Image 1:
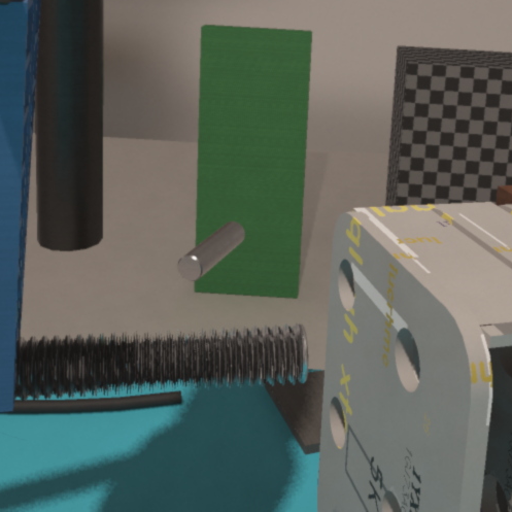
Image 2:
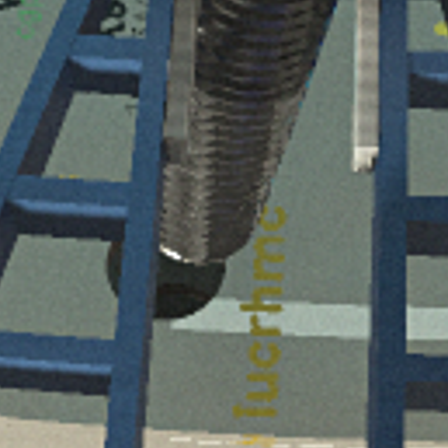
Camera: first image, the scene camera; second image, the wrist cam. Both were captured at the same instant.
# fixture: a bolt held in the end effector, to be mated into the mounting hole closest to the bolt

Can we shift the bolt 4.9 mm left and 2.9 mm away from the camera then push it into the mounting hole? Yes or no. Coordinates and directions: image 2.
No. Swing the bolt's rear end 6.7° left, pivoting on its tip. Then make that move, and guide it straight in.
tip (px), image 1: [303, 353]
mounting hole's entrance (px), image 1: [407, 359]
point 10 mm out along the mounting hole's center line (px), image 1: [373, 363]
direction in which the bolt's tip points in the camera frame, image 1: [0.98, 0.00, 0.19]
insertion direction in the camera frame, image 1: [0.95, -0.01, 0.31]
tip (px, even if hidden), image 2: [198, 207]
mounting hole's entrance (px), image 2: [165, 264]
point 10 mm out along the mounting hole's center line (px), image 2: [163, 239]
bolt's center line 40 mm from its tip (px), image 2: [235, 62]
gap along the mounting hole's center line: 28.1 mm
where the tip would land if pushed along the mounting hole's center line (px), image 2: [202, 280]
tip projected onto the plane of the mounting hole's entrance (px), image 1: [400, 343]
